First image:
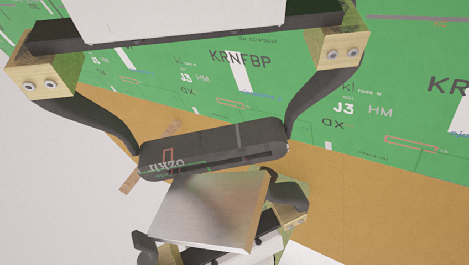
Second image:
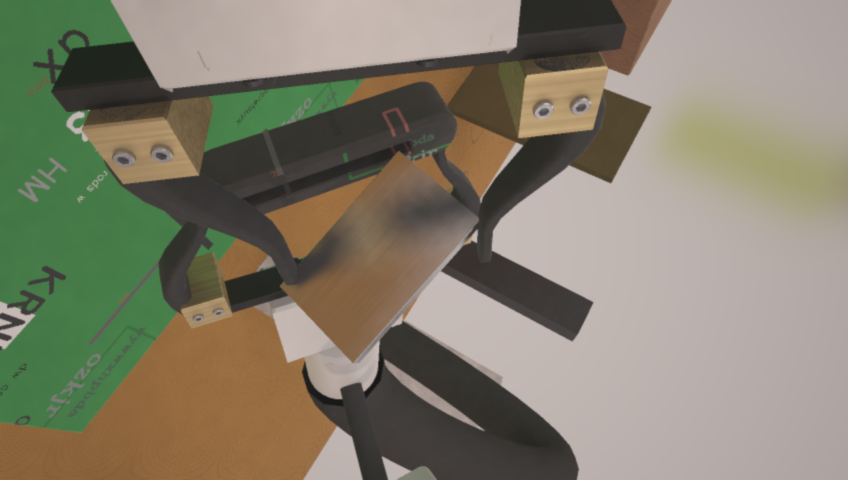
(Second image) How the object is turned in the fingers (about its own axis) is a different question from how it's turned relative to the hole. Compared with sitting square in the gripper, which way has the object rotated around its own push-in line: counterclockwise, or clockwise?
It has rotated counterclockwise, by 17 degrees.
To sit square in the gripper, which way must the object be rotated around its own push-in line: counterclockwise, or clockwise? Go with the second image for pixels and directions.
It must be rotated clockwise, by 17 degrees.
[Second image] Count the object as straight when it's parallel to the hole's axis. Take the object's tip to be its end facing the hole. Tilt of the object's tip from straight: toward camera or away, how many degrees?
Toward, 8°
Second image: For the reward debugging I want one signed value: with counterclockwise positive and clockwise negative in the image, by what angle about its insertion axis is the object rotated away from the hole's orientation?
21°
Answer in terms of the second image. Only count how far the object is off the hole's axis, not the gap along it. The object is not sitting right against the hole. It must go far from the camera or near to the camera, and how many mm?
Near to the camera, by 9.3 mm.
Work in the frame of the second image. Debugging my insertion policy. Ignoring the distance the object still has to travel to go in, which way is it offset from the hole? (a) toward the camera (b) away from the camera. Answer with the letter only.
b
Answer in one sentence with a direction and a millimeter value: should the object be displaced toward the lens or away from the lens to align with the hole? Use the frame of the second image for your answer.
It should be displaced 9.3 mm toward the lens.
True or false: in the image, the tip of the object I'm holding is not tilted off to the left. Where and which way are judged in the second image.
False
